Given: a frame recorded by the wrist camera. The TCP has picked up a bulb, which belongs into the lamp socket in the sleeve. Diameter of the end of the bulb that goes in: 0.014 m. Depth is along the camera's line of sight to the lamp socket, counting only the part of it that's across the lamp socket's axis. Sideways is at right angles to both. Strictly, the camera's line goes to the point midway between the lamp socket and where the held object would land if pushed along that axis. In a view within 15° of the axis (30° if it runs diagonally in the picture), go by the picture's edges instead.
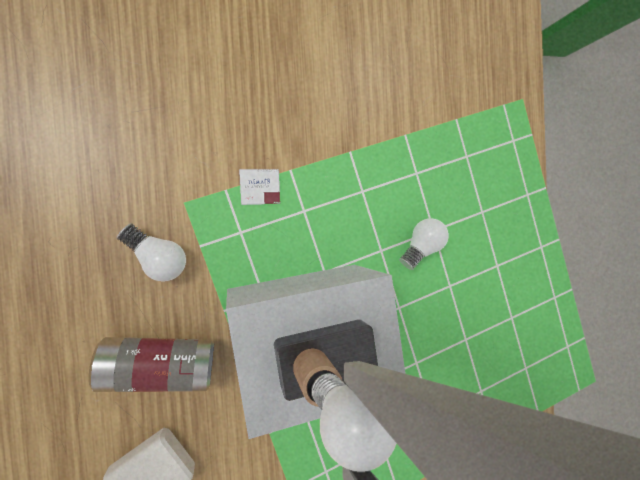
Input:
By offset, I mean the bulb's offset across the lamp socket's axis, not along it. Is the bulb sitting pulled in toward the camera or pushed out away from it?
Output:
Pulled in toward the camera, 5 mm.
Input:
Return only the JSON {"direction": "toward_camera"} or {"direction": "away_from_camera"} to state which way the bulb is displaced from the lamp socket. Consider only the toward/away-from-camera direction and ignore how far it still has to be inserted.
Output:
{"direction": "toward_camera"}
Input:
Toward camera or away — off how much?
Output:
5 mm toward the camera.
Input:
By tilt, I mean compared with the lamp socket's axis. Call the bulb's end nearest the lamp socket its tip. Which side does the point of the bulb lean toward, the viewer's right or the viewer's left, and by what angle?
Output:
The viewer's left, 6°
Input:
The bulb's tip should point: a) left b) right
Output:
b
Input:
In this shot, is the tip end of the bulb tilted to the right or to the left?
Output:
It's tilted to the left.
